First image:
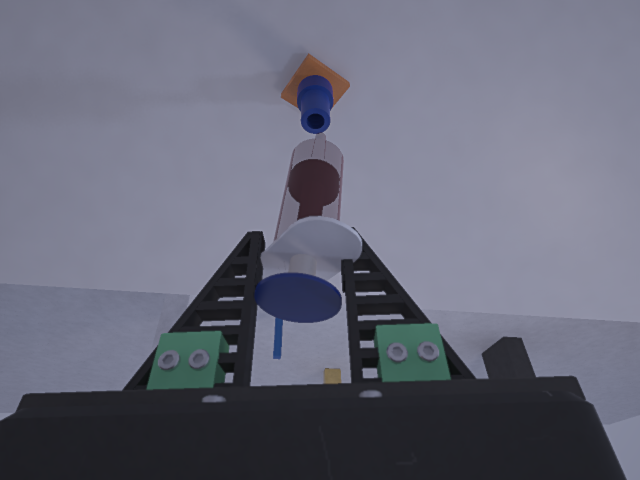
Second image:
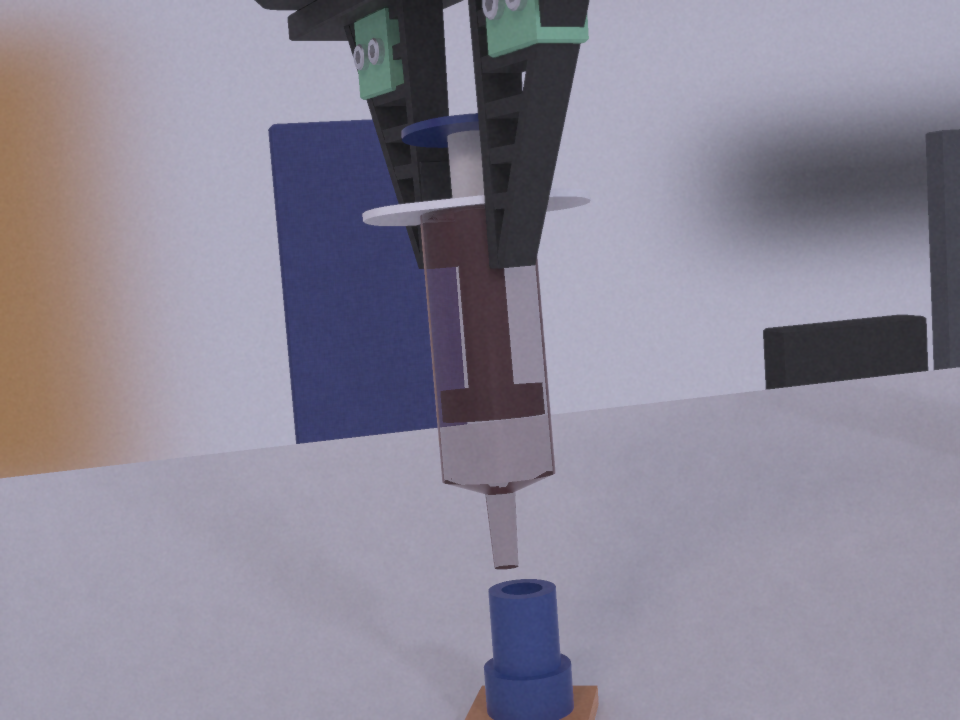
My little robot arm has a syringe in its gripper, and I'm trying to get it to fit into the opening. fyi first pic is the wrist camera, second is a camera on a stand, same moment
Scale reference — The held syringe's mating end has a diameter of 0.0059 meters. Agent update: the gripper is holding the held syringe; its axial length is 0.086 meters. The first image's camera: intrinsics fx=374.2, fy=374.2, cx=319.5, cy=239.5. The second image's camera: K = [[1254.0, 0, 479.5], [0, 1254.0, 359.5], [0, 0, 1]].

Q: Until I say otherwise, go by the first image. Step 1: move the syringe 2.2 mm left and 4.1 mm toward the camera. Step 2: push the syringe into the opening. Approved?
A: Not yet. Swing the syringe's back end 6° right and 2° away from the camera, pivoting on its leading end. Then make that move, and guide it straight in.
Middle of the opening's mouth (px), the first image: (315, 121)
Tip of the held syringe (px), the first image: (320, 136)
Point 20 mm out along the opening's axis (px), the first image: (316, 149)
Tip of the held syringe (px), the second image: (506, 567)
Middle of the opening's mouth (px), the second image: (522, 588)
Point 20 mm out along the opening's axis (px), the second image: (515, 489)
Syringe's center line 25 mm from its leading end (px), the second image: (495, 438)
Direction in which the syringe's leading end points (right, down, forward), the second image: [0.08, 1.00, 0.00]
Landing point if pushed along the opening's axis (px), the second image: (508, 595)
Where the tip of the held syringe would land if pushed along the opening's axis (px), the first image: (320, 129)

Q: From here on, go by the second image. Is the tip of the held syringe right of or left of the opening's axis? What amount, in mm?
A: 2.7 mm left
